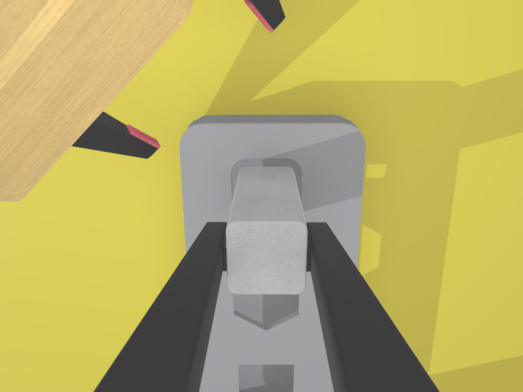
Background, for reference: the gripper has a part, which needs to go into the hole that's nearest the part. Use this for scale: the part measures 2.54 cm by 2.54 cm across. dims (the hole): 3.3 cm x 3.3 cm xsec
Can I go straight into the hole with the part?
Yes. It's lined up and straight, so push it straight in.
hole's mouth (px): (266, 192)
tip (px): (266, 192)
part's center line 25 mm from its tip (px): (266, 211)
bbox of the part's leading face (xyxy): [238, 166, 294, 218]
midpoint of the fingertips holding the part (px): (266, 233)
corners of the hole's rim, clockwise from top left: (230, 158), (302, 158), (300, 225), (232, 225)
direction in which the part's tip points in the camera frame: [0.01, -0.31, 0.95]
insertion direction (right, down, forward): [0.01, -0.31, 0.95]
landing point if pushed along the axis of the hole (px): (266, 190)
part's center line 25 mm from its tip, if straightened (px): (266, 211)
